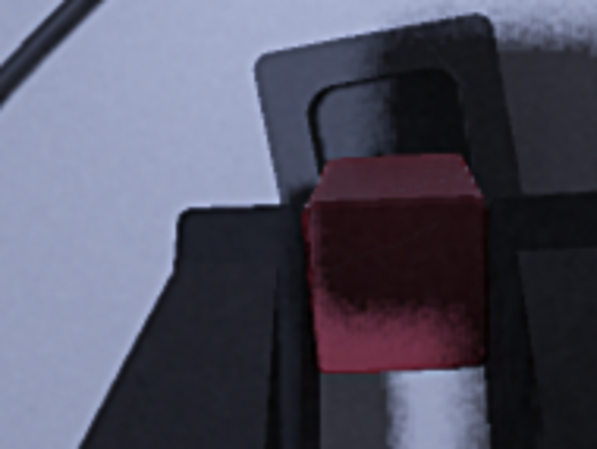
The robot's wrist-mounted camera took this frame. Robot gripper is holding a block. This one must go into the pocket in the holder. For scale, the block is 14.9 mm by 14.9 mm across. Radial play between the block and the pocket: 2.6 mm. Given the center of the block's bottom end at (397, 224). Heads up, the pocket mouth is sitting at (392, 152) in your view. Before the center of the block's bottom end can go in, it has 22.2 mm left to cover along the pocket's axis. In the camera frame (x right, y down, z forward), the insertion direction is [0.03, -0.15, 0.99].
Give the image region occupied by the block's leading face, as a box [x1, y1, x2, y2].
[329, 157, 463, 288]

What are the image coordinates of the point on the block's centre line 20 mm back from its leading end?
(398, 275)

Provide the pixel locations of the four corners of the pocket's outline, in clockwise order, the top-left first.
(301, 91), (455, 62), (482, 213), (331, 240)

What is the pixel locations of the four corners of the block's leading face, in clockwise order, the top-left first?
(329, 162), (460, 157), (463, 283), (335, 288)

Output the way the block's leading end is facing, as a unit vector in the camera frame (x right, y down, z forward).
[0.01, -0.16, 0.99]

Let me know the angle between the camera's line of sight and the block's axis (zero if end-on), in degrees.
12.6°

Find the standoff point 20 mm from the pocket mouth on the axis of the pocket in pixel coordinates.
(389, 178)

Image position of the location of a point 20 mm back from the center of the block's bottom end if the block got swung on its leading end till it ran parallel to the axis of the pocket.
(393, 274)

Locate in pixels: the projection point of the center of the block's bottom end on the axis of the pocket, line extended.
(388, 181)

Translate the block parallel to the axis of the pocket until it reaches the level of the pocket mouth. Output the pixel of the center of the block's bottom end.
(399, 187)

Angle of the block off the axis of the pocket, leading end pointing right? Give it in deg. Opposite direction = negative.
-1.0

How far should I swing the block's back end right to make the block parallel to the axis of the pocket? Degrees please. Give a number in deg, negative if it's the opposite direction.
-1.0

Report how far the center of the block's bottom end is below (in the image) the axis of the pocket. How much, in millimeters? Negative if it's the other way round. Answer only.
5

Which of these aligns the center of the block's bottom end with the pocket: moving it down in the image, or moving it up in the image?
Up

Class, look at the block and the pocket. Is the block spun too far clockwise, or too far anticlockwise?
clockwise

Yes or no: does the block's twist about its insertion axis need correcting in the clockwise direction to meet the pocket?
No
